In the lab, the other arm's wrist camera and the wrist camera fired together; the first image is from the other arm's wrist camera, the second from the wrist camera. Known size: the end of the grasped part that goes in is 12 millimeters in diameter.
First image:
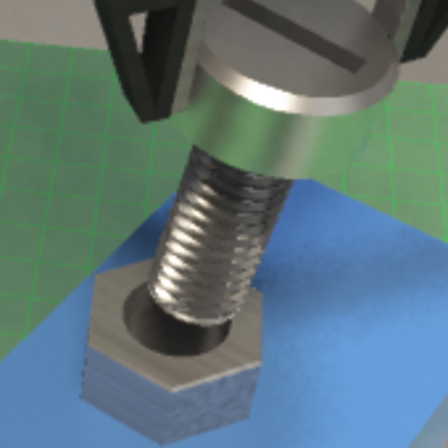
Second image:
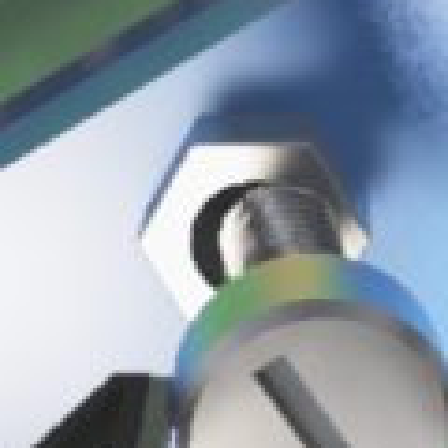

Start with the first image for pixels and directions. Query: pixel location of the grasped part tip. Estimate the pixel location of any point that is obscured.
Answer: (194, 290)
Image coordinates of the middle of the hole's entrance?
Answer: (176, 316)
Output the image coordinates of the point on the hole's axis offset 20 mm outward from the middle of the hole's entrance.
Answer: (199, 193)
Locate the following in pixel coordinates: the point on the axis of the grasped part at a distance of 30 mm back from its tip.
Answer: (267, 100)
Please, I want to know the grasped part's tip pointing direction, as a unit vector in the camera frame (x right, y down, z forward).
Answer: [-0.13, 0.64, 0.75]
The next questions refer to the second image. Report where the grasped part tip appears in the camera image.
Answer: (280, 237)
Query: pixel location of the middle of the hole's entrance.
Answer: (253, 242)
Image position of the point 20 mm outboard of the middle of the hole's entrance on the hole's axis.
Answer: (245, 320)
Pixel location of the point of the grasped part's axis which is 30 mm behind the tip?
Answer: (309, 383)
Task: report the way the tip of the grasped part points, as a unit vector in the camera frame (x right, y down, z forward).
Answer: [-0.09, -0.24, 0.97]
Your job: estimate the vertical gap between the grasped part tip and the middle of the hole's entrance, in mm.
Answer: 2 mm
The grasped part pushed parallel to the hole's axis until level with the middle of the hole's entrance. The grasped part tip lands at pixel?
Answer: (280, 229)
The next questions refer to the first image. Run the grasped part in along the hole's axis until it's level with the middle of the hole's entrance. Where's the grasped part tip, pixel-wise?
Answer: (192, 302)
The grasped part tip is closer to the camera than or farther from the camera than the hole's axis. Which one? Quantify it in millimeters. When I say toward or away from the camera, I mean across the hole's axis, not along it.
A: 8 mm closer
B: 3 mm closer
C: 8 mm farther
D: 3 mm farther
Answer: D
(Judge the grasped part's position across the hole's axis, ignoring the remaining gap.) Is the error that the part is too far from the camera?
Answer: Yes
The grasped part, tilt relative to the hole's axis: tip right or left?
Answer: left
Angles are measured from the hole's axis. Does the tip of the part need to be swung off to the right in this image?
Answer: Yes.
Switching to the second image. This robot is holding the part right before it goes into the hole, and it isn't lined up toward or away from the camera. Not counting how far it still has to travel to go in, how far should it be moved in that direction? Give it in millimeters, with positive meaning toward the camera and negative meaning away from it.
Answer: -2 mm
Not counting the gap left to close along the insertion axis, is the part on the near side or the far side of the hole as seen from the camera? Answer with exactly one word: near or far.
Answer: near
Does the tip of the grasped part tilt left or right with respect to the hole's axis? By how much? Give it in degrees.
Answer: left, 6 degrees
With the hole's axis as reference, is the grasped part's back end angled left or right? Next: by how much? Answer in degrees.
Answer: right, 6 degrees
